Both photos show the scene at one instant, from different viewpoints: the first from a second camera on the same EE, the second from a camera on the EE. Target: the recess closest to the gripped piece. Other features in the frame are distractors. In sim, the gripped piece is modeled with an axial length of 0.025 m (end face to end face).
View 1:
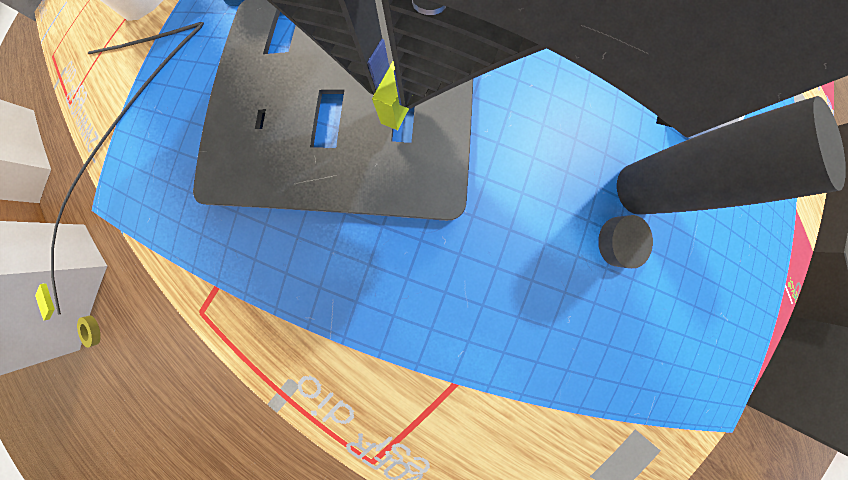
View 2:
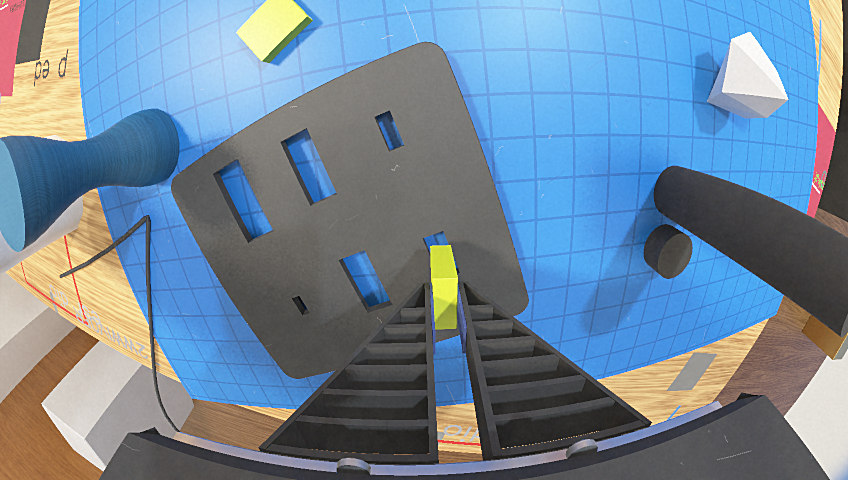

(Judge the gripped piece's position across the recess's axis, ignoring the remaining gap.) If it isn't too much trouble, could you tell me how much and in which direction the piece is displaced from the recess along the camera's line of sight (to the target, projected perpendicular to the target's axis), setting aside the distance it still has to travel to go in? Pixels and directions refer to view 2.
0.8 mm toward the camera

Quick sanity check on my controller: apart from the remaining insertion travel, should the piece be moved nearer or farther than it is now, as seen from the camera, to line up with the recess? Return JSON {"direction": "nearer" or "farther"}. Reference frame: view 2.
{"direction": "farther"}

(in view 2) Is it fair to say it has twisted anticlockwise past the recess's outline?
No

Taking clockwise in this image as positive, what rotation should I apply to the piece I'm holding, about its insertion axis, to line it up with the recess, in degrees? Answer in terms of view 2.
-19.9°

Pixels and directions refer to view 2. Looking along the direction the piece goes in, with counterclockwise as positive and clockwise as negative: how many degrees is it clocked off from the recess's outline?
-19.9°

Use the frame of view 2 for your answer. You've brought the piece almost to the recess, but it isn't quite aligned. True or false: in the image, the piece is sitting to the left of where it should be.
True

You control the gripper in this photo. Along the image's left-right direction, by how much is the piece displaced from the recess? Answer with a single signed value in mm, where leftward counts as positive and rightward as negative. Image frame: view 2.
+1.0 mm

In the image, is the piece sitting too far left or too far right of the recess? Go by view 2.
Left
